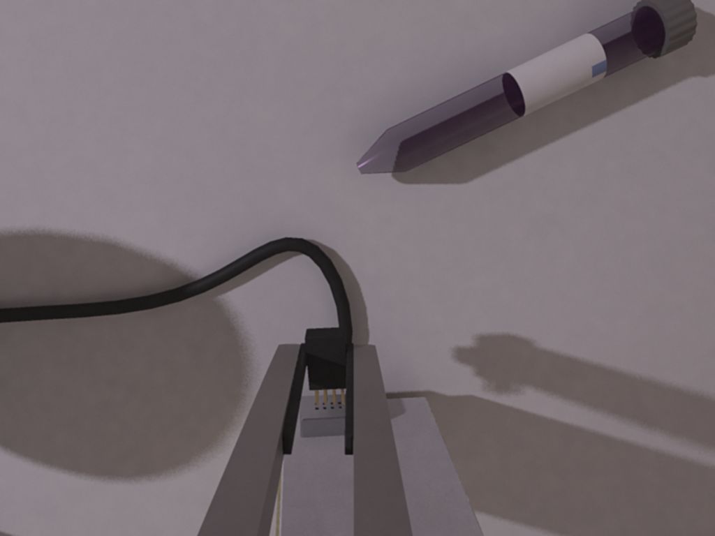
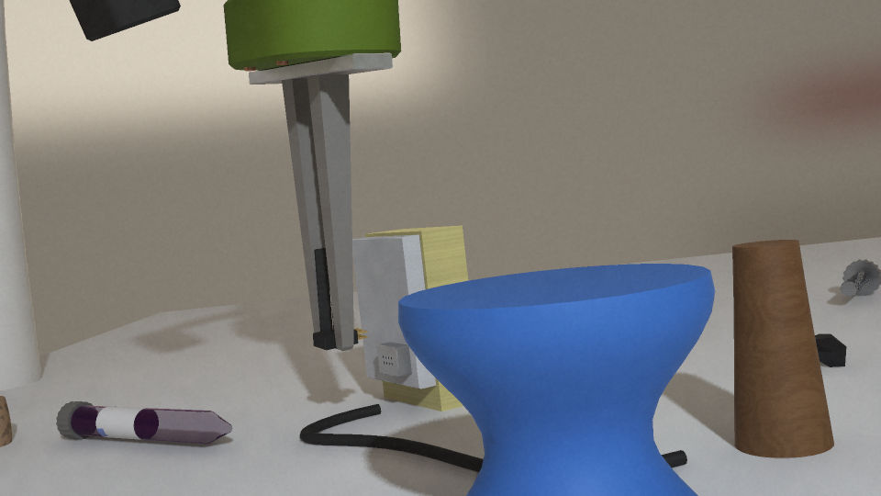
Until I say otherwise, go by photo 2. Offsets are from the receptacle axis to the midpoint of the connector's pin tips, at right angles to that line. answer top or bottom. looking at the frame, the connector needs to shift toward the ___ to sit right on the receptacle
bottom
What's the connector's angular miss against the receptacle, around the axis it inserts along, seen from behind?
6 degrees clockwise
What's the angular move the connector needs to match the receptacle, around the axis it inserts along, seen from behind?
6 degrees counterclockwise
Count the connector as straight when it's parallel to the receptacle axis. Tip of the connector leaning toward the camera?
No
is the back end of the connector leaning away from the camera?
no
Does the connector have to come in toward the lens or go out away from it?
out
